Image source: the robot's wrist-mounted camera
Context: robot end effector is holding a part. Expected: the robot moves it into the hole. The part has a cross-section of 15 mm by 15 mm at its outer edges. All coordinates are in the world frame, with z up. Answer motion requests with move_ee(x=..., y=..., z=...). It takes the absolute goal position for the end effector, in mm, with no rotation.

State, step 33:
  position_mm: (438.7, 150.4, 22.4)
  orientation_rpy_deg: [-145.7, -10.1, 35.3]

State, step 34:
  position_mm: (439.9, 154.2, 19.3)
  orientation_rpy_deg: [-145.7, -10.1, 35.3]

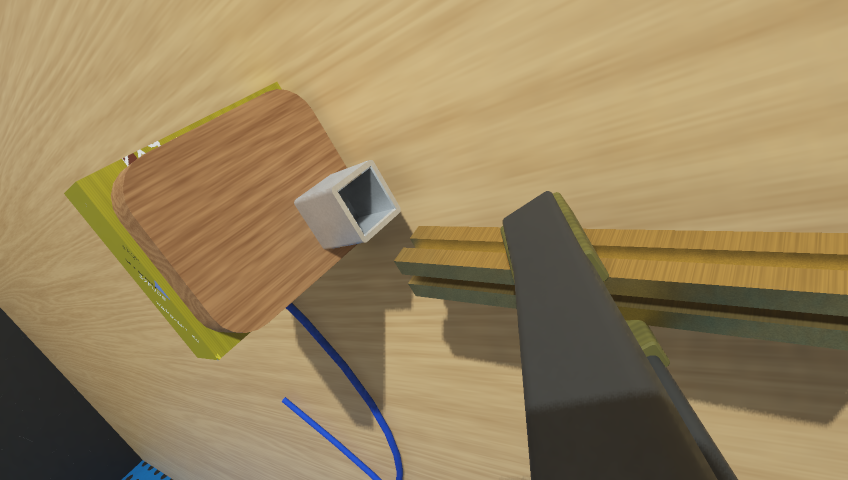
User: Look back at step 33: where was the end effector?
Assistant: (438.7, 150.4, 22.4)
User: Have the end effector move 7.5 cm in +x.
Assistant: move_ee(x=514.9, y=154.2, z=19.3)
